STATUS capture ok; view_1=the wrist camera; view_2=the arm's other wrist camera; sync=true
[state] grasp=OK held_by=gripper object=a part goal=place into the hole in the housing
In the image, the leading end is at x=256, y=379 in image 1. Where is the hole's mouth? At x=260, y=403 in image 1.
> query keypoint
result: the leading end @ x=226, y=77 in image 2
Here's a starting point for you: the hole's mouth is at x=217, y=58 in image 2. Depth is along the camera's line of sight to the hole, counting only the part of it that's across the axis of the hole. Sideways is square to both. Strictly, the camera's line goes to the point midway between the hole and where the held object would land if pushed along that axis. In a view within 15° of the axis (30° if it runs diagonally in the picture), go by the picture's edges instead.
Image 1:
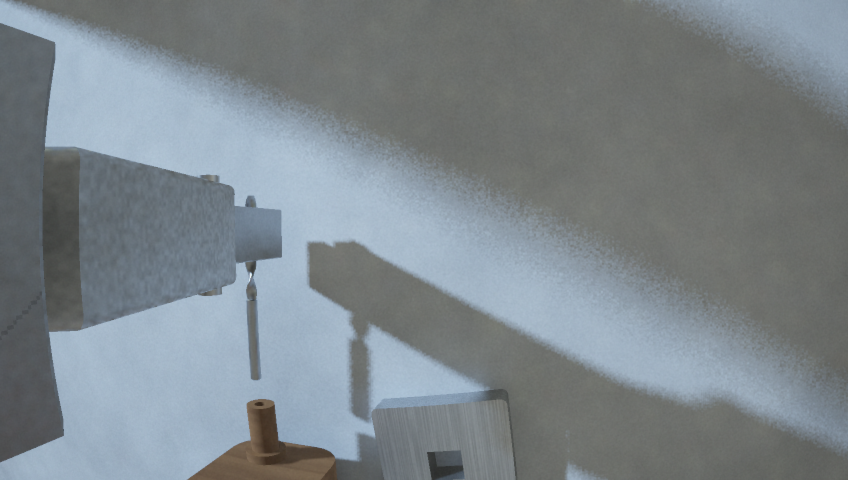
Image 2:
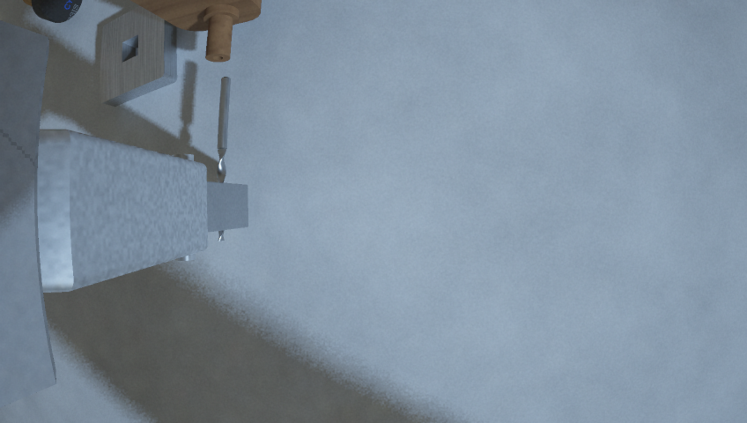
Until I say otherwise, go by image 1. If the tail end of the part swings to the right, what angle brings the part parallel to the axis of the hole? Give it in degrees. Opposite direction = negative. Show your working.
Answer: Leading end at x=256, y=379
50 mm back along its center line: x=250, y=211
If it were straight, that would be at x=247, y=211
The difference has a component of 3.2 px to the right
At about 3.38 px/mm, that's 3.2 / 3.38 = 0.9 mm
Its tail end leans asin(0.9 / 50) = 1° that way, so its leading end points to the left
So: -1

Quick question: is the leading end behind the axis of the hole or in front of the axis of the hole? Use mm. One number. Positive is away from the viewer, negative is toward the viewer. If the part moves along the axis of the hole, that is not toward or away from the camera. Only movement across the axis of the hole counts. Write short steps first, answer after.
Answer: Image 1: leading end at x=256, y=379, hole at x=260, y=403
Image 2: leading end at x=226, y=77, hole at x=217, y=58
Let g be the gap along the axis, d the offset away from image 1's camera, and s the offset to the right in image 1
s ≈ -0.5 mm
In image 1 it looks 7.6 mm out along the axis: 0.94 g + 0.35 d = 7.6
In image 2 it looks 3.4 mm across the axis (right is positive): 0.92 d - 0.4 s = 3.4
Solving: g = 6.8 mm, d = 3.5 mm
So: 3.5

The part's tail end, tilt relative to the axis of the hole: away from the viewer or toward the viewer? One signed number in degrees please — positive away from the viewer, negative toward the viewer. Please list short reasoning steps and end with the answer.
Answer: If it were straight, the part would be seen about 73° from end-on
It's seen about 72° from end-on
Its tail end leans 73 - 72 = 1° toward the viewer, so its leading end points away from the viewer
So: -1
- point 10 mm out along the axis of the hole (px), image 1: x=257, y=372
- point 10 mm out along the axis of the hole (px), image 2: x=215, y=85
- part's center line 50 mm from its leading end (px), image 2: x=221, y=226
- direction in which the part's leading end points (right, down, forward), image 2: [0.01, -1.00, -0.02]
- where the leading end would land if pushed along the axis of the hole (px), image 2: x=227, y=59
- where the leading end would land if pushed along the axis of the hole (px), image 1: x=258, y=400

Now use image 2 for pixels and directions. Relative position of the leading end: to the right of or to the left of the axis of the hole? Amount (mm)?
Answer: right, 3.4 mm

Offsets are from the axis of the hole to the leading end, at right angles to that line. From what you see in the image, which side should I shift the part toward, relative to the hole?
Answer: The left
